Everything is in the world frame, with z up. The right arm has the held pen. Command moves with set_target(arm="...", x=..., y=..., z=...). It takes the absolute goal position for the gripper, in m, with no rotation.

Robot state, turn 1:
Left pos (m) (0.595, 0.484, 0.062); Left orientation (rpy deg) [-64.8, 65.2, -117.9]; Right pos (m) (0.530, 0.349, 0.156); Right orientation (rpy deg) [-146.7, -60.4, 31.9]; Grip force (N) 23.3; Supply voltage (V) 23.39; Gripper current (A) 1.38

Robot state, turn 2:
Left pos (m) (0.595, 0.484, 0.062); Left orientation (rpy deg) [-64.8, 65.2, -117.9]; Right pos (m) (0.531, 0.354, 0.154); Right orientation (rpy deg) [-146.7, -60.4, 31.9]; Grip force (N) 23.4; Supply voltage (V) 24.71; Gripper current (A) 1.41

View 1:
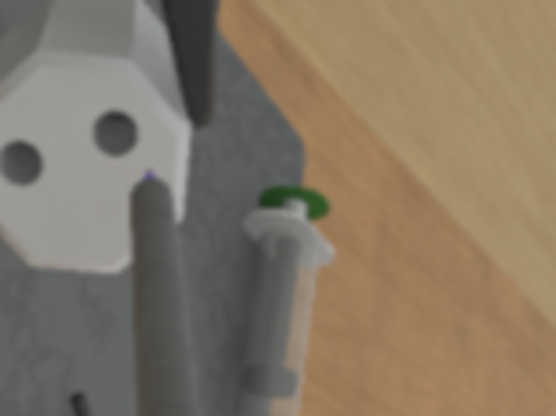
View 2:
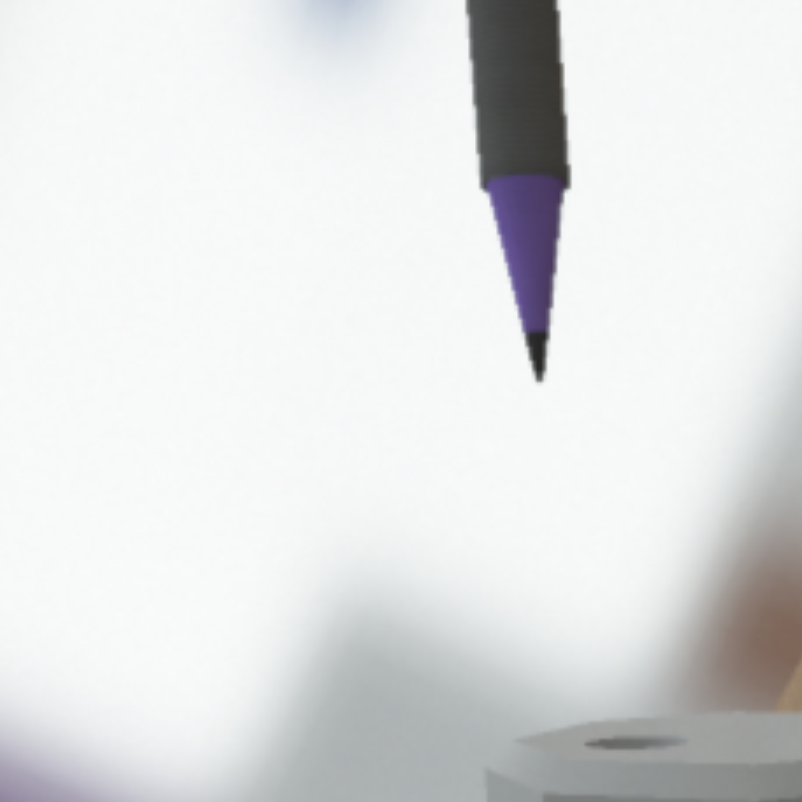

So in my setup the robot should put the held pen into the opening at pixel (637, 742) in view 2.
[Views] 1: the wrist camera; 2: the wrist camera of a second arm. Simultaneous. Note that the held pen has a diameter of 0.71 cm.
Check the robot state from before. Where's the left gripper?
(0.595, 0.484, 0.062)
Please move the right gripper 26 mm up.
set_target(arm="right", x=0.531, y=0.354, z=0.180)
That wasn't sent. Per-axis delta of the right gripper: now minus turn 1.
(0.001, 0.005, -0.002)
